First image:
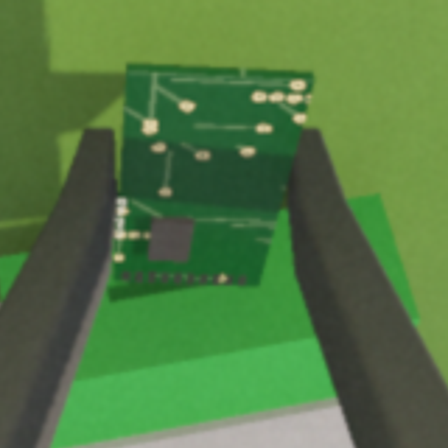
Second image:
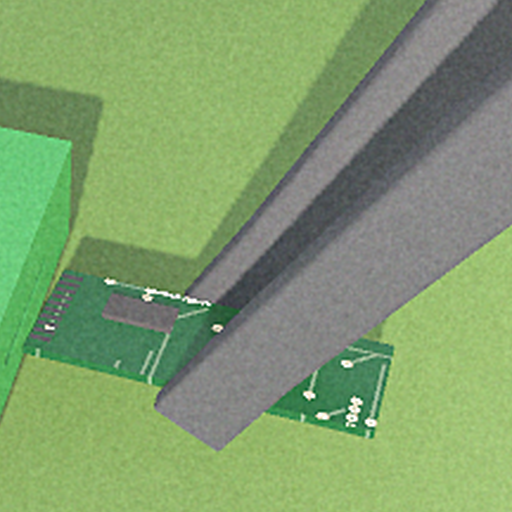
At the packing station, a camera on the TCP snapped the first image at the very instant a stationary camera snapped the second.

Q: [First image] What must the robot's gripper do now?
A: Swing the grasped circuit board's rear end 3° left, pivoting on its tip. Turn it 12° counterclockwise, as seen from its rear end. Move the grasped circuit board 1.4 mm away from the camera. Then push it straight in.
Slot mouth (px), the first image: (184, 280)
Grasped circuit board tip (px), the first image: (186, 280)
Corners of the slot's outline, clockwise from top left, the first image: (106, 285), (256, 259), (261, 276), (109, 303)
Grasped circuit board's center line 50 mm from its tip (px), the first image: (215, 105)
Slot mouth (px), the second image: (26, 311)
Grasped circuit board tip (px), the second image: (43, 309)
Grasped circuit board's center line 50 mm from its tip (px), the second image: (337, 379)
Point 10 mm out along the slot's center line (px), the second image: (82, 324)
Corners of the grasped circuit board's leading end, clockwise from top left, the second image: (64, 268), (63, 276), (21, 352), (22, 344)
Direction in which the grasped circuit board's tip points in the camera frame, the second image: [-0.94, -0.21, 0.25]
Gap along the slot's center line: 3.1 mm
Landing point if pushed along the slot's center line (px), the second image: (26, 305)
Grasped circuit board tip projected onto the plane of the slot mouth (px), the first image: (185, 289)
